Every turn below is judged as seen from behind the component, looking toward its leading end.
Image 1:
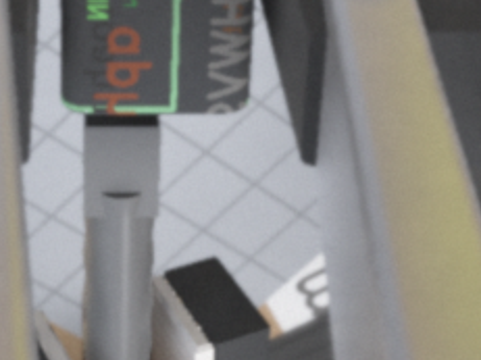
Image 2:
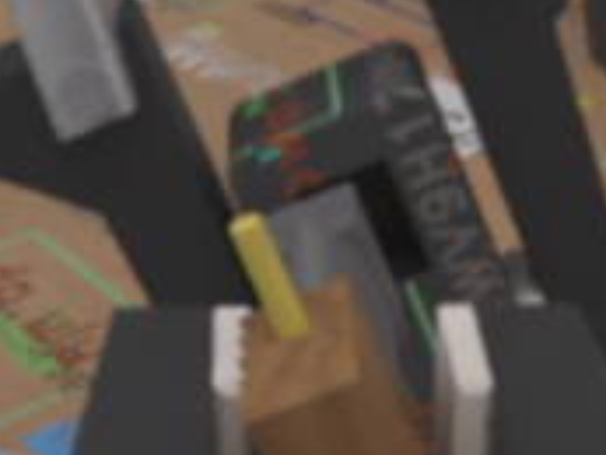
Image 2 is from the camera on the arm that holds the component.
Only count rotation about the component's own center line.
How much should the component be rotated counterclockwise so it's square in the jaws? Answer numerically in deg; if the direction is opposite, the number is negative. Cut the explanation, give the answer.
-23
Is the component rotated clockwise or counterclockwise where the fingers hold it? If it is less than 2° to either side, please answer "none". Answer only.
Counterclockwise
